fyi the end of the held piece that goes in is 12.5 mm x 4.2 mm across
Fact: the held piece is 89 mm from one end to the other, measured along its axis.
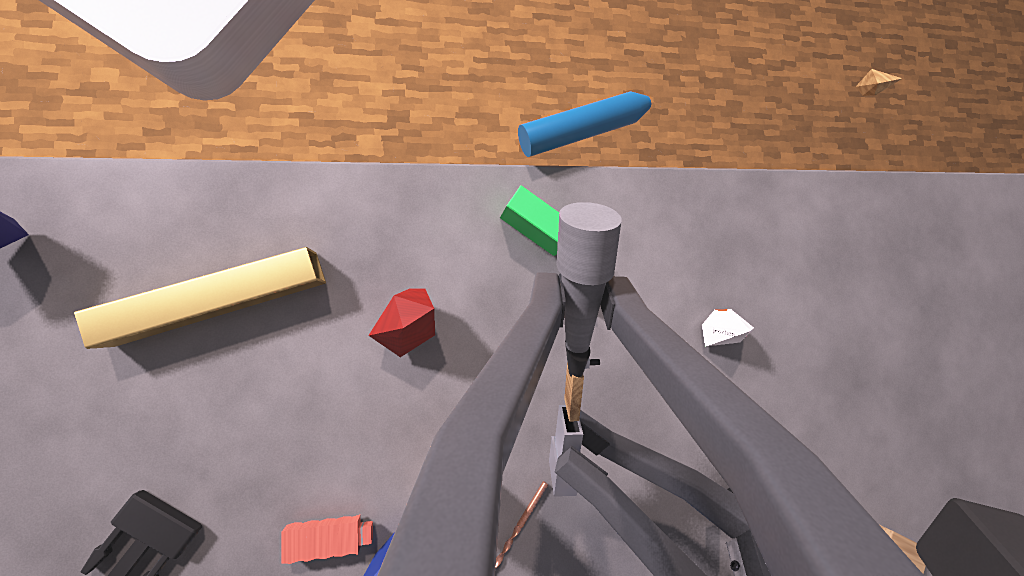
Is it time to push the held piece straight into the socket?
Not yet. Shift the held piece 2 mm further from the camera. Then guide it straight in.
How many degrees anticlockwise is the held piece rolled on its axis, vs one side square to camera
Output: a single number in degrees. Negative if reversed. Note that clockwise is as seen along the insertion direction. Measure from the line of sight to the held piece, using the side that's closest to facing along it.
14
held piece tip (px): (571, 410)
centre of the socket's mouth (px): (570, 419)
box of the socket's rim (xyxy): [561, 406, 579, 432]
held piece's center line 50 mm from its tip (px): (580, 315)
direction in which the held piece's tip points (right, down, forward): [0.01, 0.86, 0.52]
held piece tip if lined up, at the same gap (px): (572, 406)
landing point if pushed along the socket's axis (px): (569, 423)
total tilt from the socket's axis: 2°
